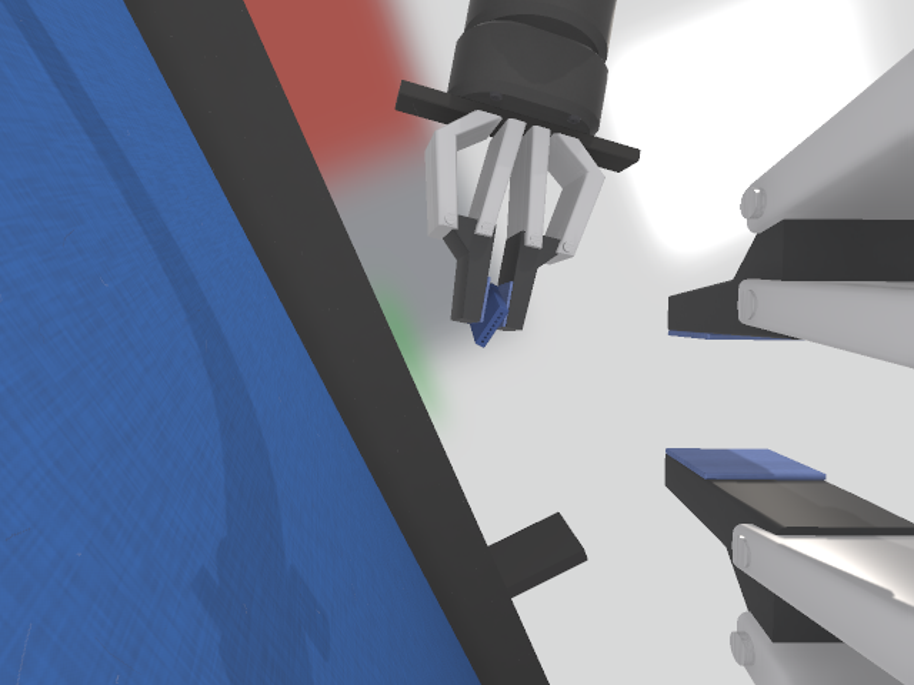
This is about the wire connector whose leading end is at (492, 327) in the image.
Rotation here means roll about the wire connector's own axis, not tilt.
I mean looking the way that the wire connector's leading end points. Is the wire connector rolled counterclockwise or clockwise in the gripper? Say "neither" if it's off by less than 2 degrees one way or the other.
Counterclockwise
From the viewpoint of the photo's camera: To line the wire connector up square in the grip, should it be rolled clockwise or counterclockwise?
Counterclockwise
